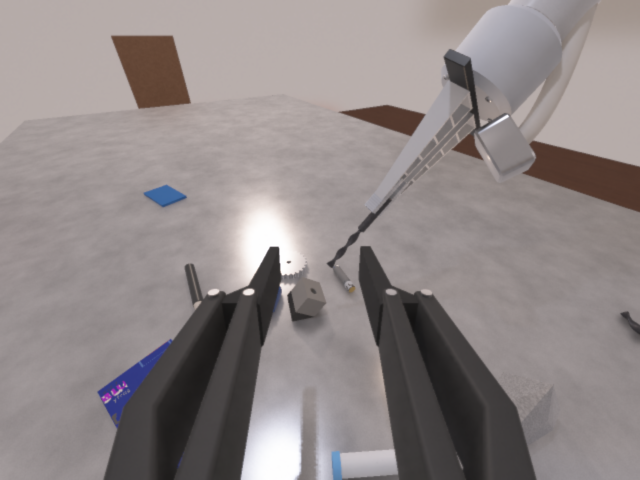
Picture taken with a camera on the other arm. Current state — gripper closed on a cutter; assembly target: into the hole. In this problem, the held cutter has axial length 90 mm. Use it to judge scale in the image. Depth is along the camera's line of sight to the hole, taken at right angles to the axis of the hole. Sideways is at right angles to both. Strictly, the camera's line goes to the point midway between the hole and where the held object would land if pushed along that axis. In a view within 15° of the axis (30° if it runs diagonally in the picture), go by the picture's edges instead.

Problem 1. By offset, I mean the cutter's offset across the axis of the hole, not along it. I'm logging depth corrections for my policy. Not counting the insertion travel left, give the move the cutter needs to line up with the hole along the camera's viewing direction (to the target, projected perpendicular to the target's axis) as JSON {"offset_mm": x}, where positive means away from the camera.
{"offset_mm": 10.0}
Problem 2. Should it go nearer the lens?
No
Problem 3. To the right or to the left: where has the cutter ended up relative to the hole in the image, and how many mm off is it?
To the left, 4.6 mm
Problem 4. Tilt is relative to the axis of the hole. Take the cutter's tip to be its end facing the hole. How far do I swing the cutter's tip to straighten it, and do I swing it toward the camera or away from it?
3°, away from the camera
